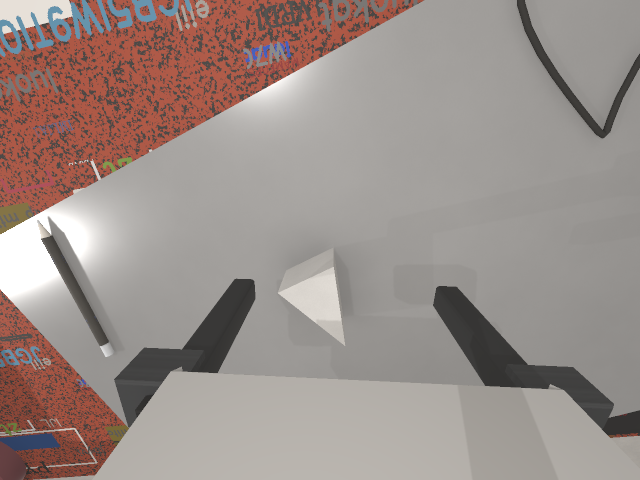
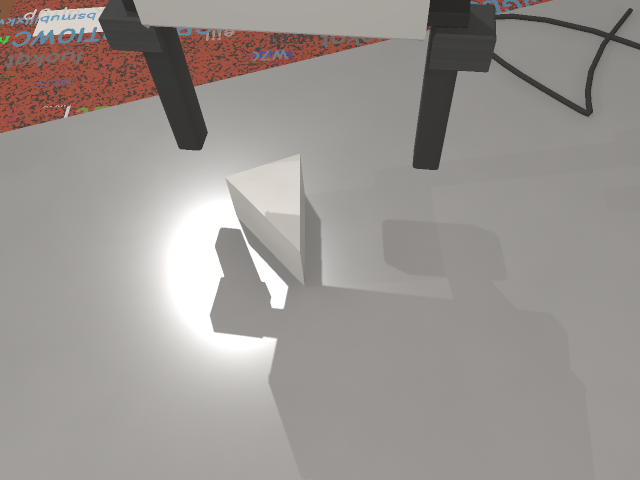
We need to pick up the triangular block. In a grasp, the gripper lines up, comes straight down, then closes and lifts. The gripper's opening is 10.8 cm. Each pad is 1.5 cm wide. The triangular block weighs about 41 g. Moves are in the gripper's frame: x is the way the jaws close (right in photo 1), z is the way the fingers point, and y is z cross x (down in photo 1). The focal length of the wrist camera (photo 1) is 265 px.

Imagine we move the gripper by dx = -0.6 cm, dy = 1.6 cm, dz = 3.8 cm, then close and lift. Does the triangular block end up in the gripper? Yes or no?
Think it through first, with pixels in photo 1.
Open fingertips: (262, 283) and (404, 288)
Their height above the table: 1.2 cm
Way in: clear.
The fingers overlap it by 2.4 cm from their tips.
Width at the pads: 3.7 cm
Once gripped, the pads press on it about 20° from head-on.
Weight: about 41 g
Center of mass: (320, 290), 0.6 cm horizontally from the middle of where it's gripped
The pads can hold that.
Answer: Yes
